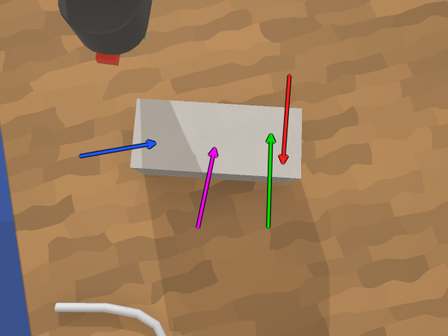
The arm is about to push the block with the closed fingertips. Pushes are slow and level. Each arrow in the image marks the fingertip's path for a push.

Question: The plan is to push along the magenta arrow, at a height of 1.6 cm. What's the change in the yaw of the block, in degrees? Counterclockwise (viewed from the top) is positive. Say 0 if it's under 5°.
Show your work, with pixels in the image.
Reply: The push goes from (197, 227) to (214, 149).
In the image, it goes mostly up.
The center of mass is at (215, 144).
The push's line passes through the center of mass.
Pushing up, through the center of mass, slides it with almost no turn.
Answer: 0
